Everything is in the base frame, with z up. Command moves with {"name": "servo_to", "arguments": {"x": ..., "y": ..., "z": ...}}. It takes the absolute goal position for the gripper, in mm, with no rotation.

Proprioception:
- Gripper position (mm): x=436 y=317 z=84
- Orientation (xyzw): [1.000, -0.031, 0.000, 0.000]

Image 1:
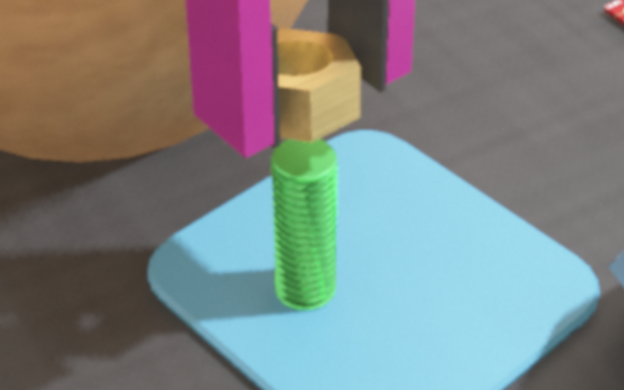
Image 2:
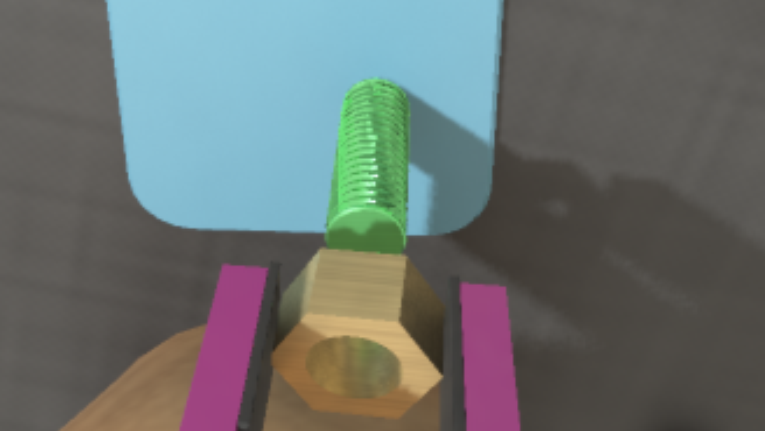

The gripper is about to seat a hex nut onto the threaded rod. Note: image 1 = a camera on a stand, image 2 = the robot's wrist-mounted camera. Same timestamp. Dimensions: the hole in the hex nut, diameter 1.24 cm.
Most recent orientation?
[1.000, -0.031, 0.000, 0.000]

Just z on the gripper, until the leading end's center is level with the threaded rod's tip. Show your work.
Now at x=436 y=317 z=84
Move by x=0 y=0 z=-10
x: 436 + 0 = 436
y: 317 + 0 = 317
z: 84 - 10 = 74
=> {"name": "servo_to", "arguments": {"x": 436, "y": 317, "z": 74}}

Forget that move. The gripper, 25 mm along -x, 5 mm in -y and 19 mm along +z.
{"name": "servo_to", "arguments": {"x": 411, "y": 312, "z": 103}}
